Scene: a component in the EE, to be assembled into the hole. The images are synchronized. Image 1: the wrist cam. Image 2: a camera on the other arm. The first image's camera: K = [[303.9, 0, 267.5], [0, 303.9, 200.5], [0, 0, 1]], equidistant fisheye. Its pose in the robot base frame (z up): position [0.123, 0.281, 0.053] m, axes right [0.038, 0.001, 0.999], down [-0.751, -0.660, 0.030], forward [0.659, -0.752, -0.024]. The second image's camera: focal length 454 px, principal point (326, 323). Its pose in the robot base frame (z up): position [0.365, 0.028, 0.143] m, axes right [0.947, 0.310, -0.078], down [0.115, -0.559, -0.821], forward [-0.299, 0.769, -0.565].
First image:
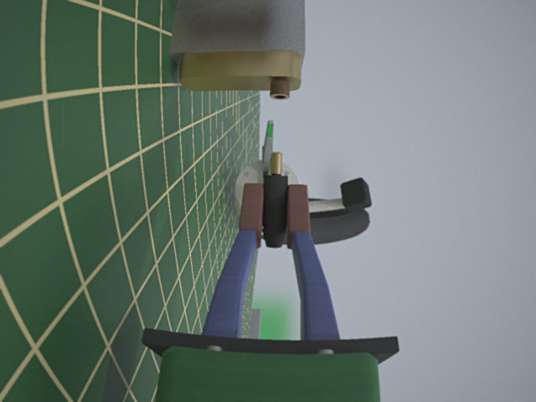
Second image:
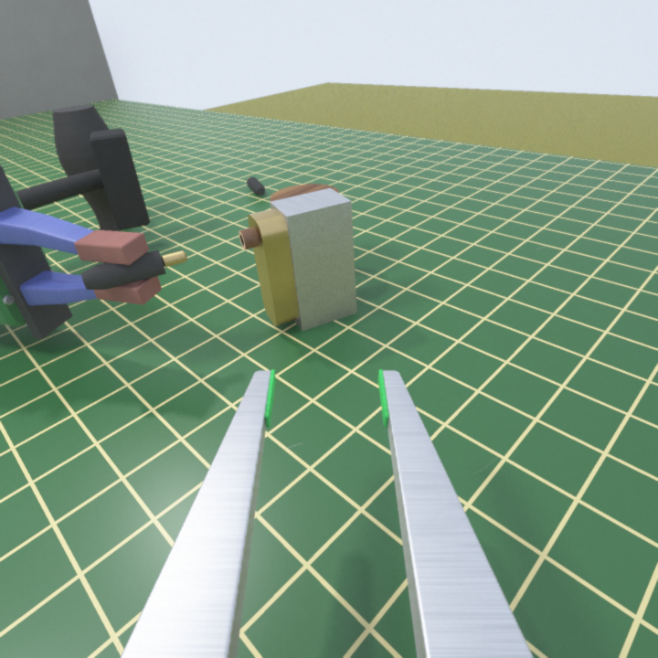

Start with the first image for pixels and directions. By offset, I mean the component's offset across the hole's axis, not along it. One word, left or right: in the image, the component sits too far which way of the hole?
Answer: left
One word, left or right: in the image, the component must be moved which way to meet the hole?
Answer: right
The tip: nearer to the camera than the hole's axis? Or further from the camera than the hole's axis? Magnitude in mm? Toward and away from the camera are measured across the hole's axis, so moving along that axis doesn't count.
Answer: 1 mm nearer
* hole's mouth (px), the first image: (279, 96)
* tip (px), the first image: (276, 152)
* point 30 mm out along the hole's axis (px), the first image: (278, 157)
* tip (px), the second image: (185, 255)
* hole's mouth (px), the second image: (242, 240)
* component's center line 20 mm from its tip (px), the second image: (142, 266)
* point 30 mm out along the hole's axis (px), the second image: (180, 255)
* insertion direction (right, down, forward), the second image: [0.90, -0.30, 0.31]
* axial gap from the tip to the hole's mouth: 28 mm
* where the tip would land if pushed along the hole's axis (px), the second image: (242, 241)
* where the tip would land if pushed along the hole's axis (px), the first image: (278, 96)
